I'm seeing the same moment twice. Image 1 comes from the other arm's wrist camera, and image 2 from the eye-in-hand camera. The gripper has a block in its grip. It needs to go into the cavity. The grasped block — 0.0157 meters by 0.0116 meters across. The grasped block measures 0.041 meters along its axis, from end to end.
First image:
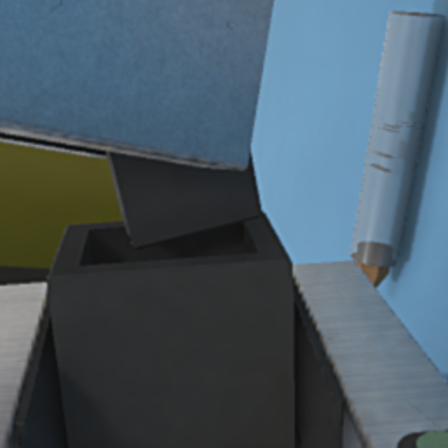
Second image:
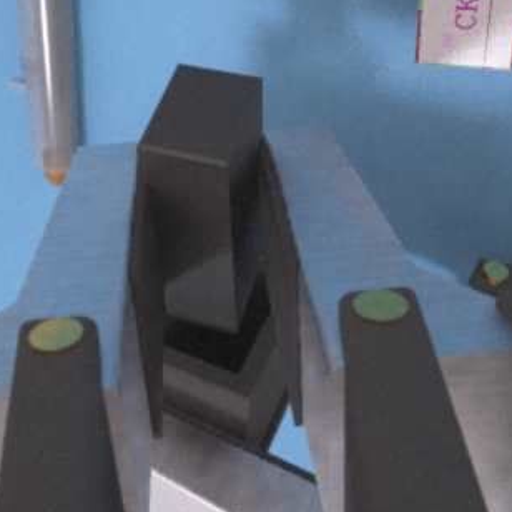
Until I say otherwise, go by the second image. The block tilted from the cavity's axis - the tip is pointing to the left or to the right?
Right
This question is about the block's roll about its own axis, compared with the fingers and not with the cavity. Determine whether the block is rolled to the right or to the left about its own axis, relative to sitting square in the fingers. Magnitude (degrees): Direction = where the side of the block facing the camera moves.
22 degrees left
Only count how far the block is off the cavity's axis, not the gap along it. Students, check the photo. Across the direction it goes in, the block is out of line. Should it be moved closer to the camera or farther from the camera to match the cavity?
Closer
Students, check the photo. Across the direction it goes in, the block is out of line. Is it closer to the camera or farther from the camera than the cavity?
Farther
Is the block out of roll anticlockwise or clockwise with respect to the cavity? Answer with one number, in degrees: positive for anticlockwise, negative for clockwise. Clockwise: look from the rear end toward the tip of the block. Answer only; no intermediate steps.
+7
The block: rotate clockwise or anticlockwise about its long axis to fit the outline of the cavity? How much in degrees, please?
7 degrees clockwise
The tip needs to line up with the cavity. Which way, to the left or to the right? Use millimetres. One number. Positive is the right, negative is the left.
+0.2
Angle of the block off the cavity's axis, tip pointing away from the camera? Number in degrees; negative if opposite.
+8
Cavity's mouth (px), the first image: (167, 240)
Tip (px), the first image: (191, 224)
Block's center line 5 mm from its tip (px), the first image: (182, 184)
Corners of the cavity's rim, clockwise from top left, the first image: (88, 229), (243, 218), (258, 253), (78, 266)
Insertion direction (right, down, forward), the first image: [0.07, 0.92, 0.39]
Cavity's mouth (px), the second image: (217, 308)
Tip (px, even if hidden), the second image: (216, 286)
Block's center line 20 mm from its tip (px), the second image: (210, 212)
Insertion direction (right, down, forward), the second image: [-0.01, 0.73, 0.68]
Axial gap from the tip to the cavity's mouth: 1.4 mm
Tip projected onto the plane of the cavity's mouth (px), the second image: (216, 292)
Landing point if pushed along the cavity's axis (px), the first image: (191, 235)
